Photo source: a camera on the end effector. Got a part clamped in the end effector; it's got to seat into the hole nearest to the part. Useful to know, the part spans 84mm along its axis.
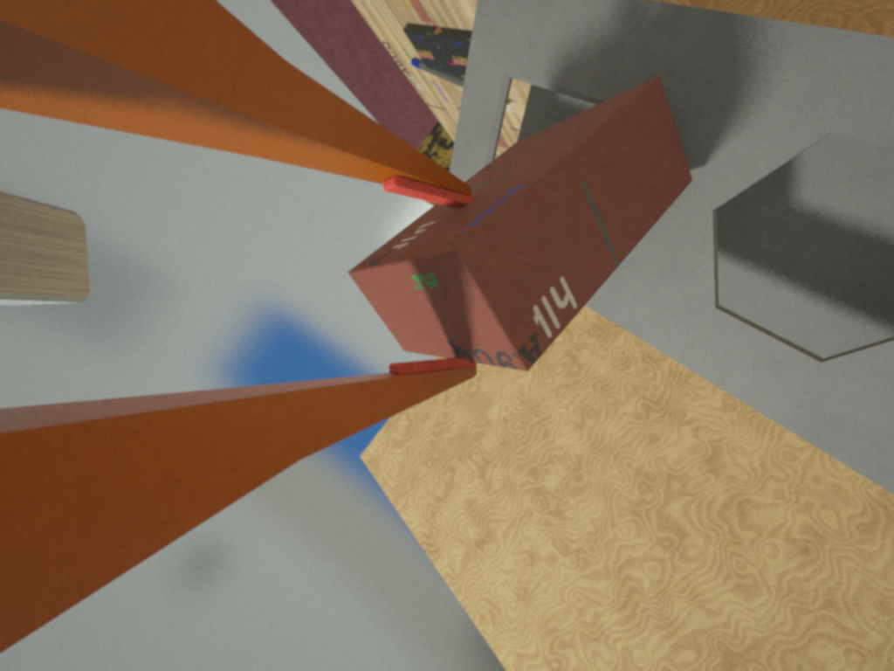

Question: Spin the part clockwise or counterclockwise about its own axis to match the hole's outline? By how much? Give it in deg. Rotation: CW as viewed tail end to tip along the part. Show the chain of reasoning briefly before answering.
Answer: Across its tip, its midline runs from [577, 113] to [611, 199]
Matched to the hole, that would run from [604, 111] to [587, 197]
So it's rolled about 35° counterclockwise
So: 35° clockwise
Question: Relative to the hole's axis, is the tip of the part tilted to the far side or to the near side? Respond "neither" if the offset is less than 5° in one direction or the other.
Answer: neither
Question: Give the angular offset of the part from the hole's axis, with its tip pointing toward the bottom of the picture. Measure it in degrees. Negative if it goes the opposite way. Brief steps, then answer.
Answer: Tip at [595, 158]
50 mm back along its center line: [504, 240]
If it were straight, that would be at [493, 171]
The difference has a component of 70.9 px toward the bottom of the picture
At about 3.8 px/mm, that's 70.9 / 3.8 = 18.7 mm
Its tail end leans asin(18.7 / 50) = 22° that way, so its tip points toward the top of the picture
So: -22
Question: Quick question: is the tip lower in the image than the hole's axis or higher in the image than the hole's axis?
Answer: lower
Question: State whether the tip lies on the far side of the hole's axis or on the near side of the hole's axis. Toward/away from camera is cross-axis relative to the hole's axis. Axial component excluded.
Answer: near side
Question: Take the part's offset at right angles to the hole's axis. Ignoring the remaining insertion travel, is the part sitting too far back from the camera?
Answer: No.
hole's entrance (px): [552, 146]
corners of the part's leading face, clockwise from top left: [517, 141], [660, 74], [693, 179], [551, 214]
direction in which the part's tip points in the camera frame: [0.66, -0.64, 0.41]
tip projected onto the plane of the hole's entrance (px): [607, 156]
